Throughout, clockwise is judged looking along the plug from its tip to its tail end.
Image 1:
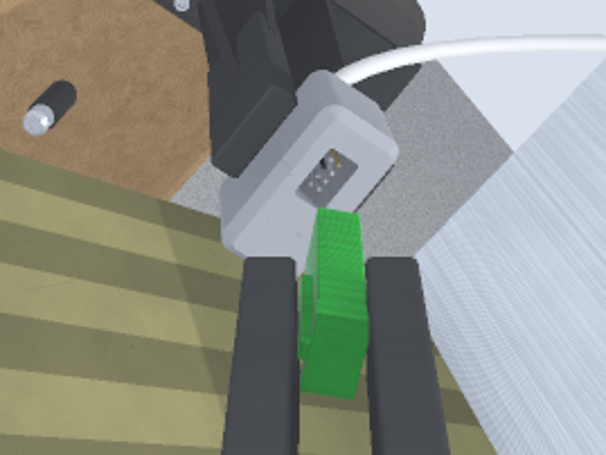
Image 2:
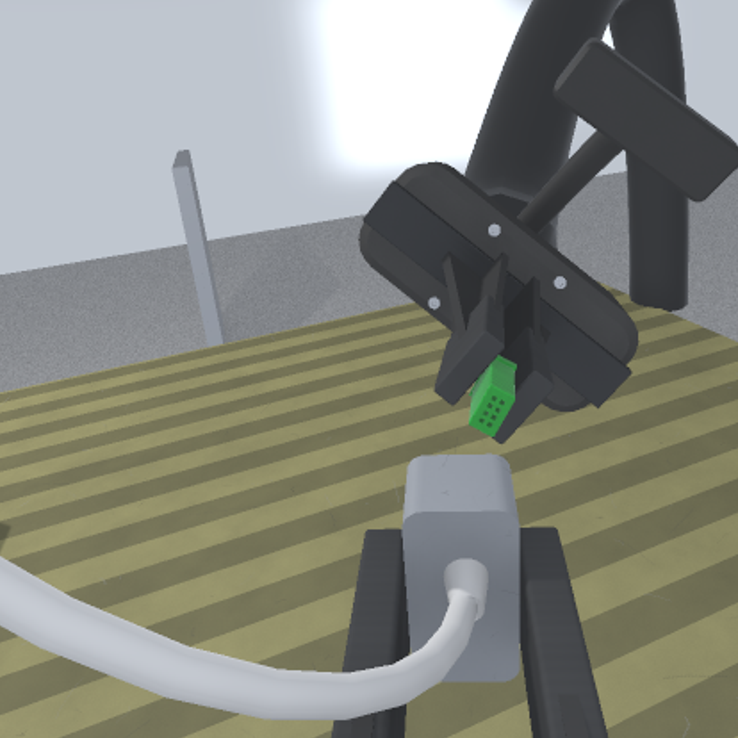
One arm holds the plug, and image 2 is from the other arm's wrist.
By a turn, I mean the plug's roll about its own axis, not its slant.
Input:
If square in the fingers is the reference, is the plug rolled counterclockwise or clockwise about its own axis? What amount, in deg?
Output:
counterclockwise, 12°
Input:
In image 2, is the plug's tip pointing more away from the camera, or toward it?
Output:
toward
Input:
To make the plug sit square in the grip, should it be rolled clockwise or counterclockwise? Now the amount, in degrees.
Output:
clockwise, 12°
